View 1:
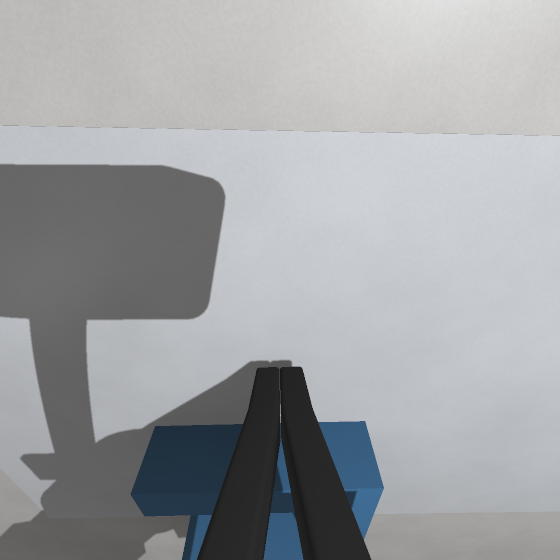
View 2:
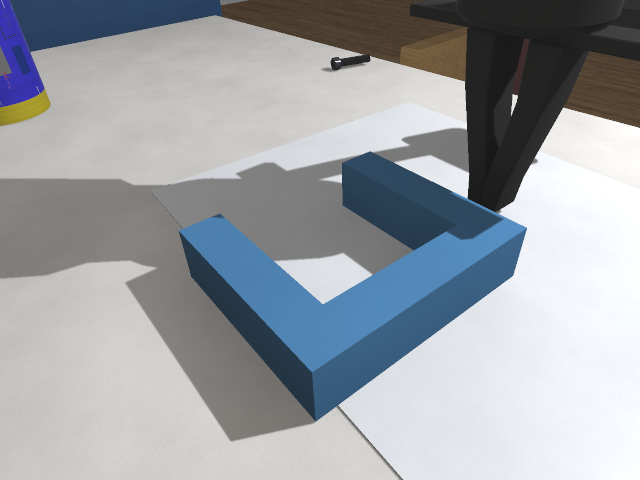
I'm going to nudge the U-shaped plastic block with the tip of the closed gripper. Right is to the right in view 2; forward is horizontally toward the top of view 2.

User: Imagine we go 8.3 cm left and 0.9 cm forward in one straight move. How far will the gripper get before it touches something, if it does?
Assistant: About 3.7 cm
